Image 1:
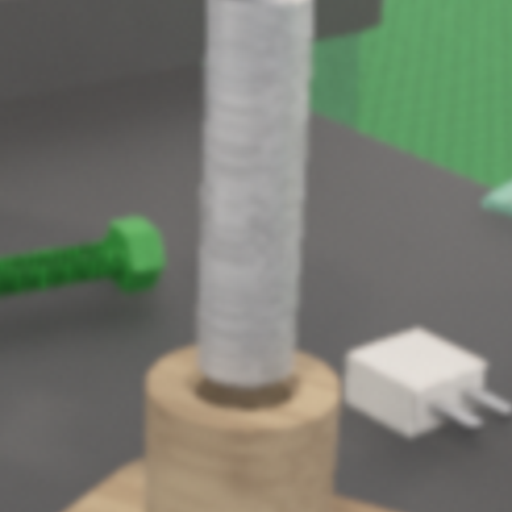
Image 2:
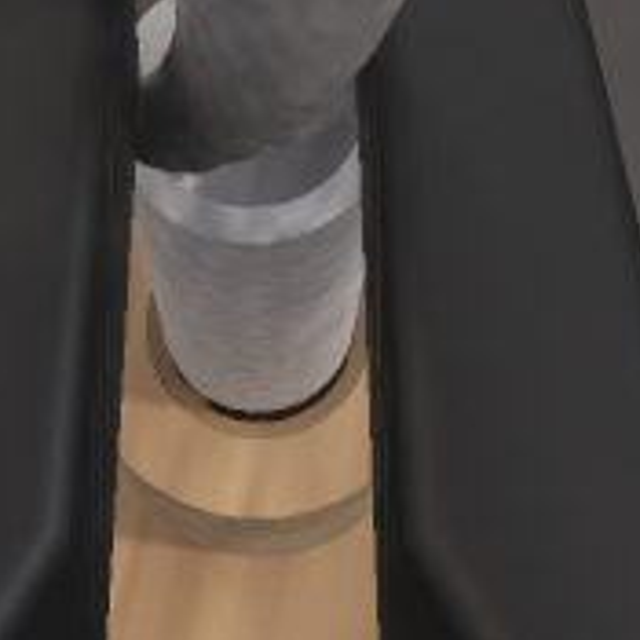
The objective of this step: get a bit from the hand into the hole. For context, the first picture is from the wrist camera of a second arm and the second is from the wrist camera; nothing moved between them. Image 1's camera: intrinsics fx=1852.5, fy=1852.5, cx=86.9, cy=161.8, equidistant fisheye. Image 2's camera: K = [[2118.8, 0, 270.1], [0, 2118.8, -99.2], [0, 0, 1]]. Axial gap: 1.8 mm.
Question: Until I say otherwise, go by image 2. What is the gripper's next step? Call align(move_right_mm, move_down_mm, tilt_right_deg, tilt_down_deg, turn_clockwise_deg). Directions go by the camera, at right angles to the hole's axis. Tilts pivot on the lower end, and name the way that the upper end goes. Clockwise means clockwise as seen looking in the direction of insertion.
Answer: align(0.1, 0.0, 0, 0, 0)
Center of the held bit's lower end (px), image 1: (244,371)
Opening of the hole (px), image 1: (243,384)
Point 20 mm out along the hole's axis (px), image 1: (250,238)
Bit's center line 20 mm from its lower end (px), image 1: (251,224)
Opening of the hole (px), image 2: (259,323)
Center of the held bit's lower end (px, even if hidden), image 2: (258,318)
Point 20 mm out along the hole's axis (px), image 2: (257,258)
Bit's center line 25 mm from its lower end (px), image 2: (256,231)
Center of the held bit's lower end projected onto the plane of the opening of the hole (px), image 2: (258,323)
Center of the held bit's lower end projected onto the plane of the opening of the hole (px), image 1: (243,383)
